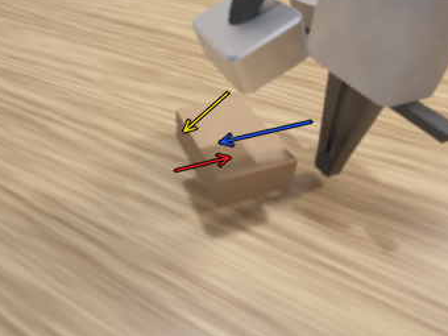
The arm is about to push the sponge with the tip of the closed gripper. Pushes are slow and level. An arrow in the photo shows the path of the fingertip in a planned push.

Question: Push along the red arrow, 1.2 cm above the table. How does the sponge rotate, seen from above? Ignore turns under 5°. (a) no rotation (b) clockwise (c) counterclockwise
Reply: c
